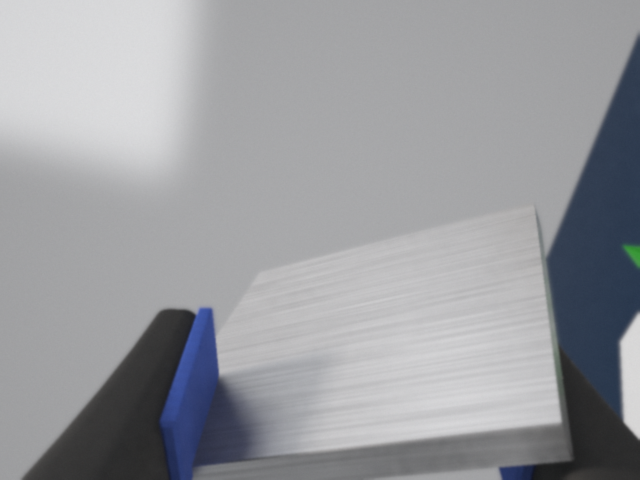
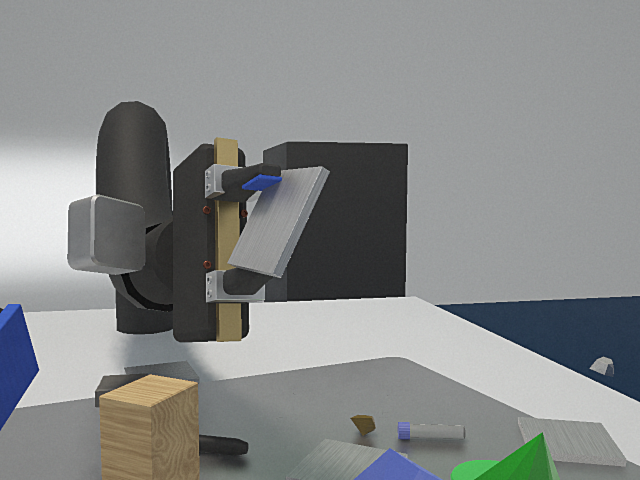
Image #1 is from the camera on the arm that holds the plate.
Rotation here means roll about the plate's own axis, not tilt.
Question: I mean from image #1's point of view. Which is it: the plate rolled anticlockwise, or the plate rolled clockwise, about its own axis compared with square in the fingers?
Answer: anticlockwise
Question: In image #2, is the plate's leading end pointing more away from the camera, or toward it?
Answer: toward
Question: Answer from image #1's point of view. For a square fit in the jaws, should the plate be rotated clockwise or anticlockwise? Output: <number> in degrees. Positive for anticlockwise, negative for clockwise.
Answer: -23
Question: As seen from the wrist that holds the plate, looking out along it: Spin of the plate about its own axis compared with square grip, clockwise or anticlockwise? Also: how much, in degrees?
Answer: 23 degrees anticlockwise
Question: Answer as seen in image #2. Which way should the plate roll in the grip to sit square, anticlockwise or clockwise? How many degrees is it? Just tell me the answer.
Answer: 23 degrees anticlockwise
